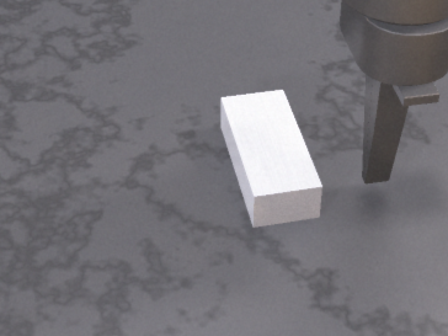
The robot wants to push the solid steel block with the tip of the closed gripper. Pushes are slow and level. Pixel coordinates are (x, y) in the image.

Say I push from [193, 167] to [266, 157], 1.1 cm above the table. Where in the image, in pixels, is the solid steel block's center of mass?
[268, 155]

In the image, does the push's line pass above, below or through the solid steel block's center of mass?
Through it

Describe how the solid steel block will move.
It slides along with almost no turn.
